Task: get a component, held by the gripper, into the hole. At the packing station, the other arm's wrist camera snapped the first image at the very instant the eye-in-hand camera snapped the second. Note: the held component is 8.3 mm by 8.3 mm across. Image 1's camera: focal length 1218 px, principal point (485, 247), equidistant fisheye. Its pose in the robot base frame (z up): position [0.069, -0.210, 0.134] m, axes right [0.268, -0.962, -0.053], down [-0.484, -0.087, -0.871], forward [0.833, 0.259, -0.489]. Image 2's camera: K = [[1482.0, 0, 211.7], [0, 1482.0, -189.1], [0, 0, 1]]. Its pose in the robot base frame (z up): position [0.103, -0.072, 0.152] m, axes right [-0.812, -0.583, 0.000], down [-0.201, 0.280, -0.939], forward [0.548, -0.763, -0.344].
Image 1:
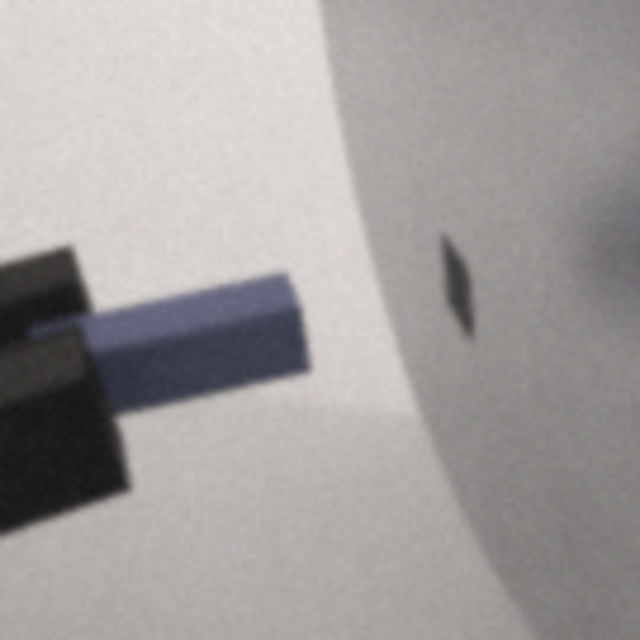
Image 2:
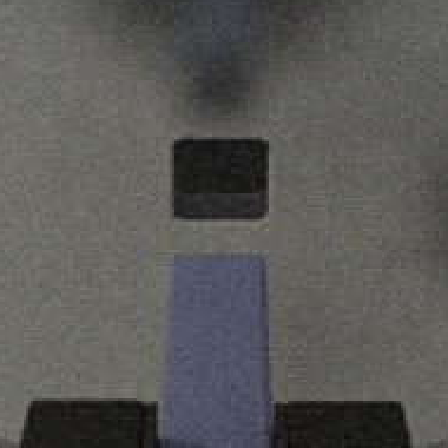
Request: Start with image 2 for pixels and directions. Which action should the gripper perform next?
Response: It's lined up and straight, so guide it straight in.
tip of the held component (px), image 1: (299, 321)
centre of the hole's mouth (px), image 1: (457, 288)
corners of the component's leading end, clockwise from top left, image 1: (285, 268), (302, 306), (312, 375), (296, 334)
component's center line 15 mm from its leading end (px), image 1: (158, 352)
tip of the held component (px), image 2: (217, 293)
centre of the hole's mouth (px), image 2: (220, 182)
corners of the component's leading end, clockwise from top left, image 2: (170, 253), (265, 253), (264, 332), (170, 331)
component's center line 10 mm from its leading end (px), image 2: (216, 372)
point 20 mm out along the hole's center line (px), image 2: (220, 316)
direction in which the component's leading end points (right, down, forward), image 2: [0.01, -0.34, 0.94]
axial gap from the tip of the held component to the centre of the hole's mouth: 17 mm
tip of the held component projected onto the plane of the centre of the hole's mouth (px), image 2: (218, 179)
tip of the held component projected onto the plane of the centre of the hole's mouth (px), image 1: (456, 285)
